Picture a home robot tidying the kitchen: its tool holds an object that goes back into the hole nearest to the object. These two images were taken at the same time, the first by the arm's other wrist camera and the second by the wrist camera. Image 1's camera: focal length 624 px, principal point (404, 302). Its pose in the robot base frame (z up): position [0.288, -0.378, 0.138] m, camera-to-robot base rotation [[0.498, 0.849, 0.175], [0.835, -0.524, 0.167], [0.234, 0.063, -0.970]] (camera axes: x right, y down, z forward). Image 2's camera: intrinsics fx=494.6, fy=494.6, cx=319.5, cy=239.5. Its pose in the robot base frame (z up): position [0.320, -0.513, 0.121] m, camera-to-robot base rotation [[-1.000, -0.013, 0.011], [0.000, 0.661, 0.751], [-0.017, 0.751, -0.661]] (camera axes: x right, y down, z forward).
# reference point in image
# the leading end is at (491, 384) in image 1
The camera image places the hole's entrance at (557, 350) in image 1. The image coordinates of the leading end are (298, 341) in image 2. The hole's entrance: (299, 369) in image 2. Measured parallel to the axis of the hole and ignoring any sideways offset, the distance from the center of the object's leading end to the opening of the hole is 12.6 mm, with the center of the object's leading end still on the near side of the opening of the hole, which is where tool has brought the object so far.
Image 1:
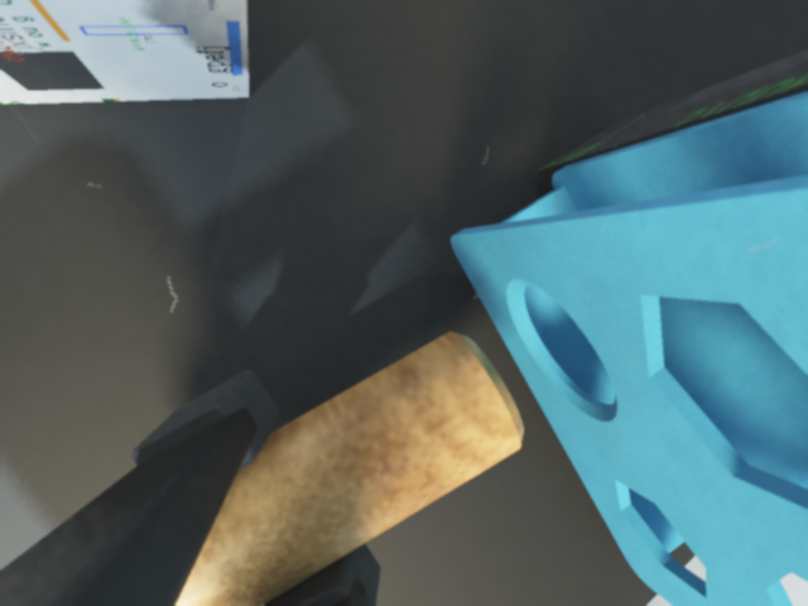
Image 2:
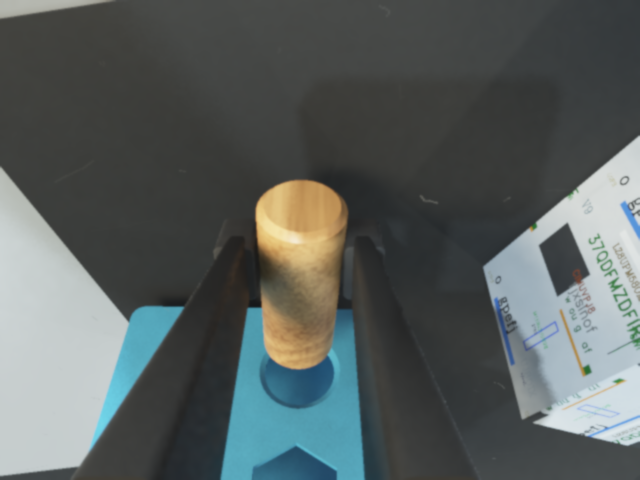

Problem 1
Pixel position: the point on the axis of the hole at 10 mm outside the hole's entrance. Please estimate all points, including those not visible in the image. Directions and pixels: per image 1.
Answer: (513, 380)
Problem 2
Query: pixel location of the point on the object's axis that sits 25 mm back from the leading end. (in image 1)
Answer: (373, 453)
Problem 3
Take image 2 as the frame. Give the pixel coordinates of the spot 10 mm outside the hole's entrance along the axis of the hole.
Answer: (298, 356)
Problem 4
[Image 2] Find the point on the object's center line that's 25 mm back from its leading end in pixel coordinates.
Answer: (299, 299)
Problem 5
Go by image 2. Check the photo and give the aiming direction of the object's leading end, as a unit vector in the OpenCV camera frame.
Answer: [-0.05, 0.69, 0.72]
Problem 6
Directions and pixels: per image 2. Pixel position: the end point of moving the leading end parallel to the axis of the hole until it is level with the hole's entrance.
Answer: (299, 357)
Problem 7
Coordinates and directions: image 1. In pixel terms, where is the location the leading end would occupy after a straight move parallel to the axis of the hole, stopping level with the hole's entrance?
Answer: (545, 348)
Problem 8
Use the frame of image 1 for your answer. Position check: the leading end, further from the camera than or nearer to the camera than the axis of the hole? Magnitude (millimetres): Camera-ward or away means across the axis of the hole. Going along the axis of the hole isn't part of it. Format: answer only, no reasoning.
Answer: 5 mm further
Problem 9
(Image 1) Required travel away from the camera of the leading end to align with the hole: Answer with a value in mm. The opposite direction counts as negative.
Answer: -5
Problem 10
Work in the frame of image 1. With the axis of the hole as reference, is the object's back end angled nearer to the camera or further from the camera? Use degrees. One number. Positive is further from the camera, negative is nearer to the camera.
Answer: 1
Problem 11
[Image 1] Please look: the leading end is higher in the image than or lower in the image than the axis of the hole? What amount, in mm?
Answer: 2 mm higher
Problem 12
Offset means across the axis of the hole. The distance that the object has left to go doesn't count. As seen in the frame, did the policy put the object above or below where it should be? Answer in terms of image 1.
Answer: Above
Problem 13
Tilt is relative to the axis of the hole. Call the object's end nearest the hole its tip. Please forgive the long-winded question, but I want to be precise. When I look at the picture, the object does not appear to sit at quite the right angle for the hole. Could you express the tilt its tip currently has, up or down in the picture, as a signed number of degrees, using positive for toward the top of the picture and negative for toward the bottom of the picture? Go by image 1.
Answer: -3°
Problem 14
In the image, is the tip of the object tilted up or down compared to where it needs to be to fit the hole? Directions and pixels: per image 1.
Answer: down
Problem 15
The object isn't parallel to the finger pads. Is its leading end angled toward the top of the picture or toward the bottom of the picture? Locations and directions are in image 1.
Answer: Down
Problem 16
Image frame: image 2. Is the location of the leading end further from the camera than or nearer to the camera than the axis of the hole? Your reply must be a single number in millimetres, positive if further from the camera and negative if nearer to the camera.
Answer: 5
